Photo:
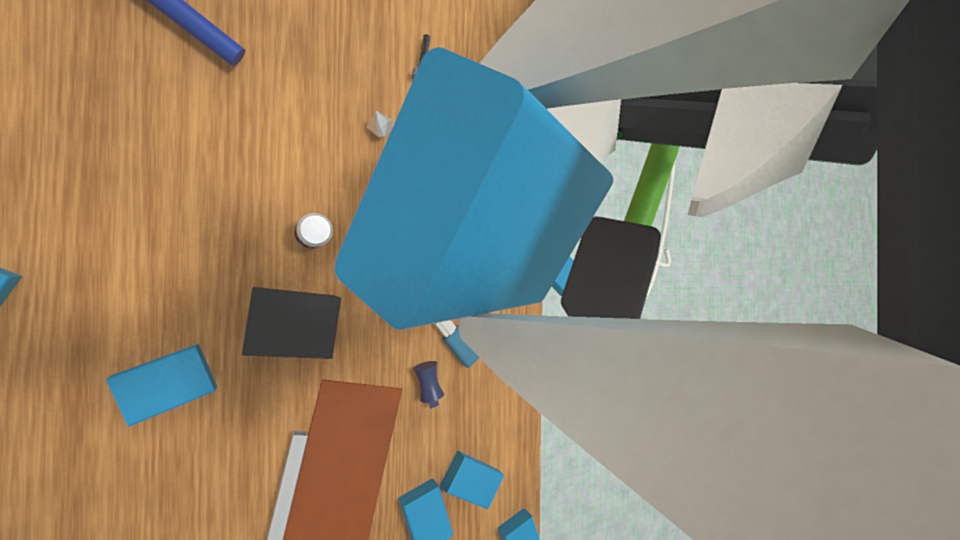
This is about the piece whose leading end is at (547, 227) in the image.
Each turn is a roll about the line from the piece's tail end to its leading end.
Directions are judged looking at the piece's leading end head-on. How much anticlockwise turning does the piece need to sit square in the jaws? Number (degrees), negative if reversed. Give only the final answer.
-32

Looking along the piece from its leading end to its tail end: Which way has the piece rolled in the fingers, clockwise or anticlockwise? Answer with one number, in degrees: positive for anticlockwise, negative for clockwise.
32

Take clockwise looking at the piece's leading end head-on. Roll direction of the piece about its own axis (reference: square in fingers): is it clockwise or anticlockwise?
anticlockwise
